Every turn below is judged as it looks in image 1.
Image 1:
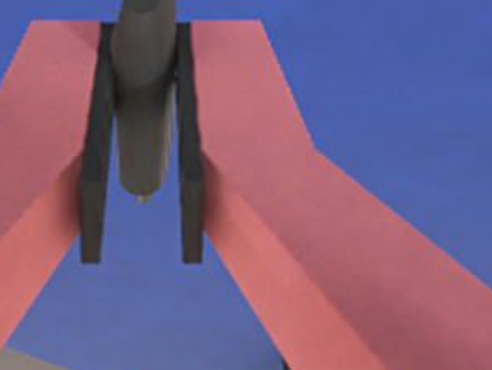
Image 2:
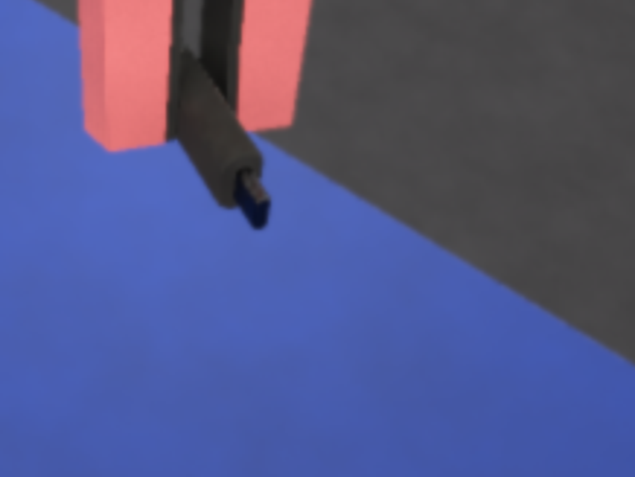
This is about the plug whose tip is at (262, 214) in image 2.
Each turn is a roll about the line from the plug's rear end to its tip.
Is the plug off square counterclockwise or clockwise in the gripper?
clockwise
